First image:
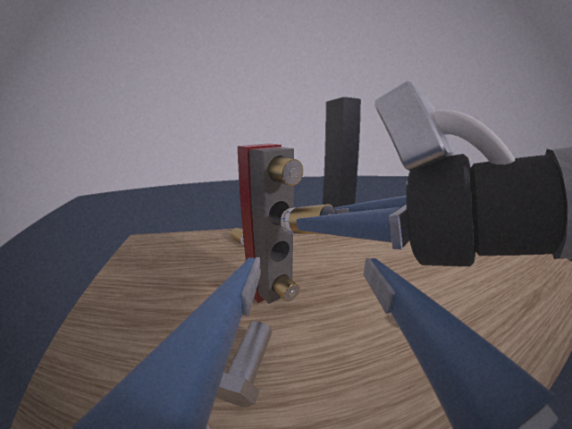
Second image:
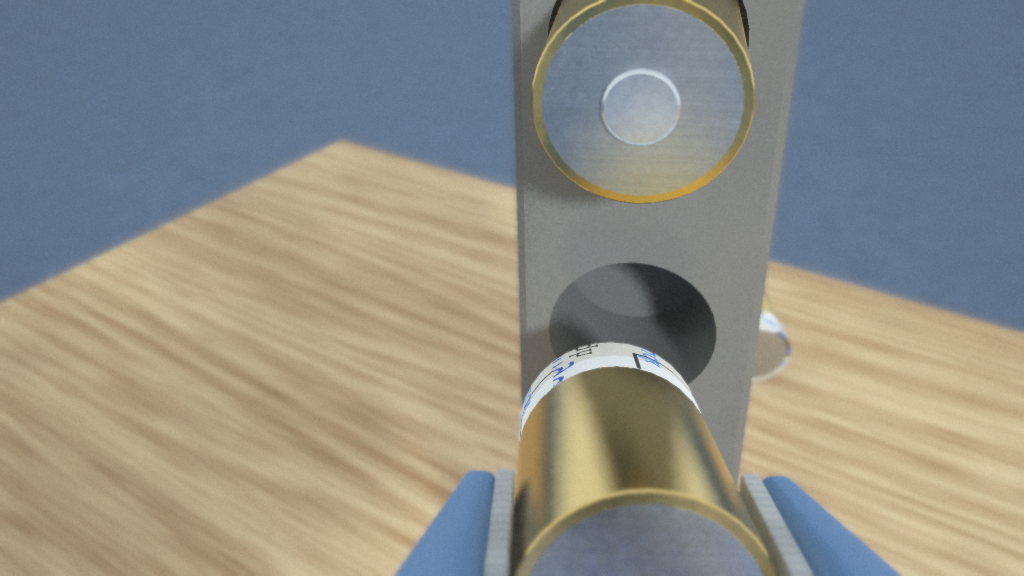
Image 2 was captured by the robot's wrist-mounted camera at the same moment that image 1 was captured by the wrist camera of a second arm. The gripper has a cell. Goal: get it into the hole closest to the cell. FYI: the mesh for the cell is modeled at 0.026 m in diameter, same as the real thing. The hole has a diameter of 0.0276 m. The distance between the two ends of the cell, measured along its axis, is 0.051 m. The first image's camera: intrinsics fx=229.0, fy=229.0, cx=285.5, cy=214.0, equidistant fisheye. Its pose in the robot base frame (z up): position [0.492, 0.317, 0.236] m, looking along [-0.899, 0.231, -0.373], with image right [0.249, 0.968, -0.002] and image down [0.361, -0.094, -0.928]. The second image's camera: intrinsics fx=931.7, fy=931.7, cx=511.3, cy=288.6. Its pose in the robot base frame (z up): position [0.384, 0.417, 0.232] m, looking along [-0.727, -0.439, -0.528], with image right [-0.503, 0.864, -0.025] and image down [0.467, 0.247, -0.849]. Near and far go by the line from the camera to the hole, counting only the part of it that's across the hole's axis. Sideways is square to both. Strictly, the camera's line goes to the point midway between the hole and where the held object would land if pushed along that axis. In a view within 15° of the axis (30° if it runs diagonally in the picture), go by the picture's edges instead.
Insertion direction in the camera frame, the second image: [0.15, -0.53, 0.84]
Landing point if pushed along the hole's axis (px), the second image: (617, 337)
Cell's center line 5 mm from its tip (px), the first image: (293, 221)
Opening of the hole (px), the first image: (279, 213)
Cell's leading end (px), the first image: (290, 221)

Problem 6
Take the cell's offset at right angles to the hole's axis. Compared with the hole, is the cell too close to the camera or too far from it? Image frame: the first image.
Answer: Too close
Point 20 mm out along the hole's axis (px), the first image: (290, 218)
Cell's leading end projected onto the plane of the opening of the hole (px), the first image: (277, 214)
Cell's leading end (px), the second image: (608, 427)
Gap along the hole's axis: 23.0 mm
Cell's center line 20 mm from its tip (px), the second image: (619, 485)
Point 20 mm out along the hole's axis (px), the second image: (625, 411)

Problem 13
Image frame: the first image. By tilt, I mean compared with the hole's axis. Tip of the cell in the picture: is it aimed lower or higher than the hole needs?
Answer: lower
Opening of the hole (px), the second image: (631, 334)
